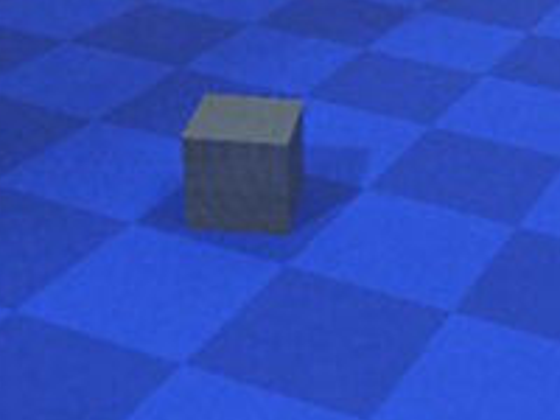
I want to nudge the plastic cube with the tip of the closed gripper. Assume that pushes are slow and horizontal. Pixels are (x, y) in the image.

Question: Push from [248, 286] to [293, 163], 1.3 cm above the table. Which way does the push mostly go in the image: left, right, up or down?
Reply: up

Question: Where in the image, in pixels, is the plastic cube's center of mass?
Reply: [246, 163]

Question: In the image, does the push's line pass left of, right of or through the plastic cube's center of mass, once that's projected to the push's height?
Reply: Right of it

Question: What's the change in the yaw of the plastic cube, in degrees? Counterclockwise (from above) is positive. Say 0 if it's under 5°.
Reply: 51
